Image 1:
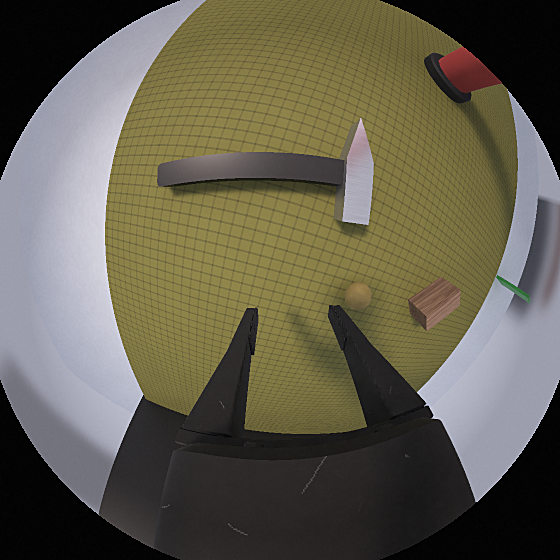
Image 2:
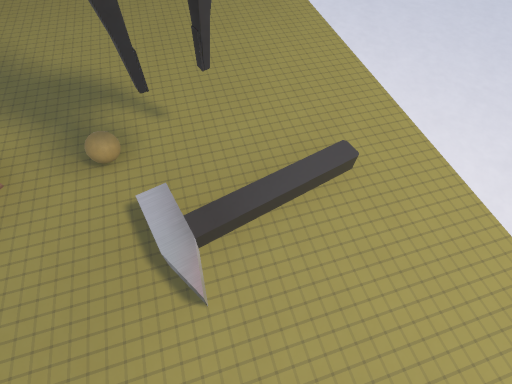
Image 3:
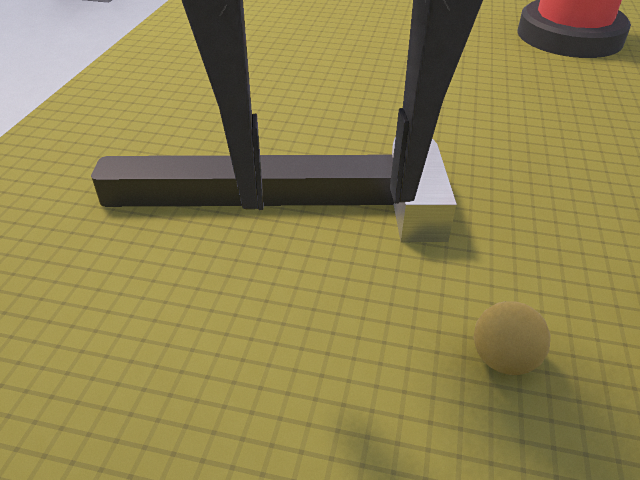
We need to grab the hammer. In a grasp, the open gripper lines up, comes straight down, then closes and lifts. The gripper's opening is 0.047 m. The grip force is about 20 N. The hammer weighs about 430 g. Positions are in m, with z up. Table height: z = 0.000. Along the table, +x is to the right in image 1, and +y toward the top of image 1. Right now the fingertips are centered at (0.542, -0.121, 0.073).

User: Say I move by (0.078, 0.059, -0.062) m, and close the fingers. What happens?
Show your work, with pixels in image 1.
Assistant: Open fingertips: (347, 217) and (389, 221)
Their height above the table: 0.011 m
Way in: a finger hits the hammer at (353, 213).
Answer: A finger hits the hammer on the way in.

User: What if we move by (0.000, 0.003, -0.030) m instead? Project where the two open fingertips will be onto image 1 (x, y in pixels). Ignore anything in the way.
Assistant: (261, 289) and (319, 287)

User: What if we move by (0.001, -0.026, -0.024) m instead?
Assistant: (263, 322) and (319, 320)

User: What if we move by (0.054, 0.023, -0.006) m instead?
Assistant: (339, 276) and (396, 275)

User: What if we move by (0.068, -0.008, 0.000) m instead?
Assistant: (354, 320) and (404, 314)

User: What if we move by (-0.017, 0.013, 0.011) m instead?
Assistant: (227, 305) and (308, 303)

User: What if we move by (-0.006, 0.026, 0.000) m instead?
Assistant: (246, 277) and (323, 275)

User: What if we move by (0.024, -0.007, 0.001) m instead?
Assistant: (294, 322) and (358, 318)

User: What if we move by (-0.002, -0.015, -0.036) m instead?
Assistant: (260, 304) and (314, 303)
